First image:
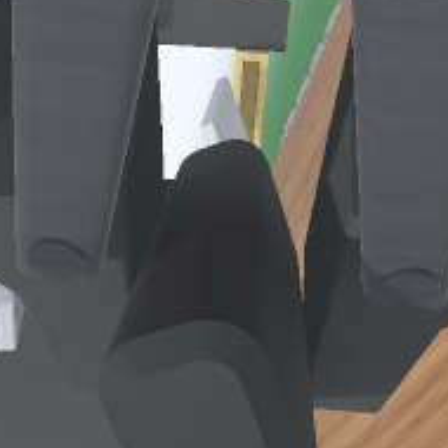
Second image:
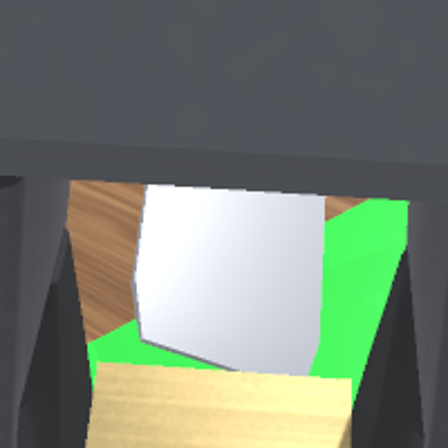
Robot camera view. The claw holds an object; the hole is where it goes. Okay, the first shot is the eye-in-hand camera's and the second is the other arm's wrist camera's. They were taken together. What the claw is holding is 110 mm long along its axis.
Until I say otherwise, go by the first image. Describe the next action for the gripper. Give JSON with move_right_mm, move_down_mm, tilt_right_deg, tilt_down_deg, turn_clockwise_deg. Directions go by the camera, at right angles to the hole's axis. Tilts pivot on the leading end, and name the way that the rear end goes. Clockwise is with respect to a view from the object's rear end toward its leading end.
{"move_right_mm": -0.3, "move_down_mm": 0.0, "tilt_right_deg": 0, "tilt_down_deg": 0, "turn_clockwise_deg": 23}
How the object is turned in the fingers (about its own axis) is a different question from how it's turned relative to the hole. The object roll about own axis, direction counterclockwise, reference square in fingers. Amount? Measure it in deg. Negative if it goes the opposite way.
23
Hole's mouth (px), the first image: (245, 137)
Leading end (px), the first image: (246, 140)
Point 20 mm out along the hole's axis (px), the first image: (243, 161)
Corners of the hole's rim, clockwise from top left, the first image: (243, 60), (260, 61), (247, 208), (231, 207)
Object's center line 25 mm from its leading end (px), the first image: (243, 173)
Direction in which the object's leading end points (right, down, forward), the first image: [0.06, -0.48, 0.88]
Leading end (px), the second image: (224, 367)
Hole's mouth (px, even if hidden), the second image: (223, 384)
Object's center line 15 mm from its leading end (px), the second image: (232, 270)
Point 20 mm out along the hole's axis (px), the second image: (233, 255)
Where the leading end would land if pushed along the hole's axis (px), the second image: (222, 386)
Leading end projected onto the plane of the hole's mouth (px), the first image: (247, 137)
